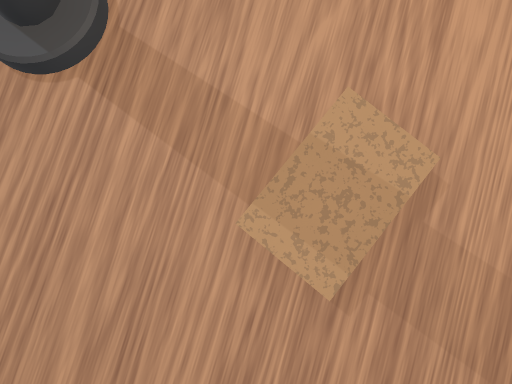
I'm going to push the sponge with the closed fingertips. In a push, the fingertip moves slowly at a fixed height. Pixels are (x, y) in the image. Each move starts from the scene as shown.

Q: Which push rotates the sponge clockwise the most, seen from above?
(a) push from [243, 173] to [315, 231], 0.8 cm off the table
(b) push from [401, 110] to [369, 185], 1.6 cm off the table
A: (b)

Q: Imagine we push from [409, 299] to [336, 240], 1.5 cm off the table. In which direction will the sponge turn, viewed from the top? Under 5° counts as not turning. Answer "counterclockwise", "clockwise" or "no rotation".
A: clockwise

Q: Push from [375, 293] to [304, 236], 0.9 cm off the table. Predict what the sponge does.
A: It slides, and turns clockwise by about 30° (seen from above).

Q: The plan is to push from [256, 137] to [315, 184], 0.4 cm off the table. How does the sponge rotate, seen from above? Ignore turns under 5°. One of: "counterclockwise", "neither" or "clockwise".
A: neither

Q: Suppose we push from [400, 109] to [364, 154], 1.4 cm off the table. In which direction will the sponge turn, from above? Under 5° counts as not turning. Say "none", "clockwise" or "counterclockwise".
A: none

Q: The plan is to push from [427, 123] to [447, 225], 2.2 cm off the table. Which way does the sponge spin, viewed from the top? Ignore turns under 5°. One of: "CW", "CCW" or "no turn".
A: CW

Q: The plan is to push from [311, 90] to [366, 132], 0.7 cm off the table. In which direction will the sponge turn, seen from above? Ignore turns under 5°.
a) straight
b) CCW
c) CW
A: c

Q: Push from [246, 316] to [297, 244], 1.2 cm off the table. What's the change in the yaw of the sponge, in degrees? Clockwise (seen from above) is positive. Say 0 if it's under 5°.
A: 0

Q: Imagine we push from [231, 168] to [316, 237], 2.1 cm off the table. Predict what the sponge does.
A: It slides, and turns counterclockwise by about 35° (seen from above).

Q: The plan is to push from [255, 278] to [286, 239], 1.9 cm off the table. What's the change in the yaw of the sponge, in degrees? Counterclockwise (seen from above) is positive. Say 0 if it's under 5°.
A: 0

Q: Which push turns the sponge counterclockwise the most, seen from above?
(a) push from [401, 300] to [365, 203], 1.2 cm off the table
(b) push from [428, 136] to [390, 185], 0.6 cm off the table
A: (a)
